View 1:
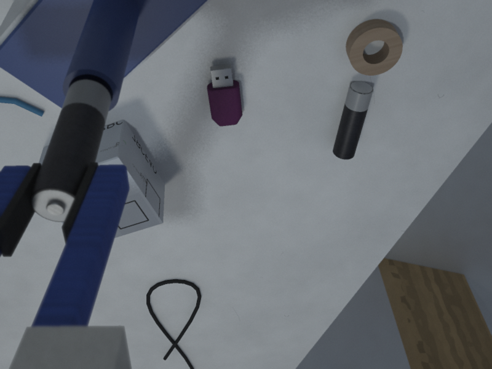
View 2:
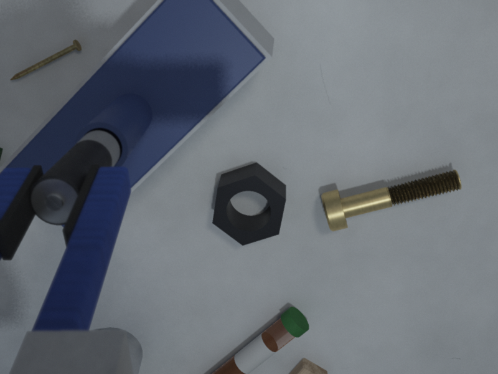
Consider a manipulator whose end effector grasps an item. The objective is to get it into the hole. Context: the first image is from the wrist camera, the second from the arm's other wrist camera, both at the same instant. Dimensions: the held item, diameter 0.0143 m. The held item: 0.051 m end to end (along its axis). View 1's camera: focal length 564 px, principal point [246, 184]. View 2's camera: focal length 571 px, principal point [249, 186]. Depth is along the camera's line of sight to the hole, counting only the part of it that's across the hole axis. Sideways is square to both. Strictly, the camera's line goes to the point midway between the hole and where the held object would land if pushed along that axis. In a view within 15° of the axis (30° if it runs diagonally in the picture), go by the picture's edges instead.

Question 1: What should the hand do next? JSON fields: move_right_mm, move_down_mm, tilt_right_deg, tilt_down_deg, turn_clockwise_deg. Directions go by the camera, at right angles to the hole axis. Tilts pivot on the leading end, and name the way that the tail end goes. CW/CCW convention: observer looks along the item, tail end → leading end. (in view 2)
{"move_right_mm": 0.0, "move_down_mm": 0.0, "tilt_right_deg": 0, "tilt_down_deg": 0, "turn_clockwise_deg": 0}
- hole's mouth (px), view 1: [91, 92]
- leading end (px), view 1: [89, 96]
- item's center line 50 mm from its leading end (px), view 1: [56, 206]
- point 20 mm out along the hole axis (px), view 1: [79, 130]
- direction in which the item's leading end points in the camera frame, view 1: [-0.01, -0.71, 0.70]
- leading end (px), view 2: [99, 150]
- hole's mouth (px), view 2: [101, 148]
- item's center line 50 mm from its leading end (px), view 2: [55, 201]
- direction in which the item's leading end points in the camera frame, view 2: [0.00, -0.34, 0.94]
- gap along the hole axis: 2.5 mm
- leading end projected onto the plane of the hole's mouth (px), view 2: [101, 148]
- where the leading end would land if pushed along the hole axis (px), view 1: [91, 92]

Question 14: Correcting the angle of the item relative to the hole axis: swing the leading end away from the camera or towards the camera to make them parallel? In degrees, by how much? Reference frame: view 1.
0°
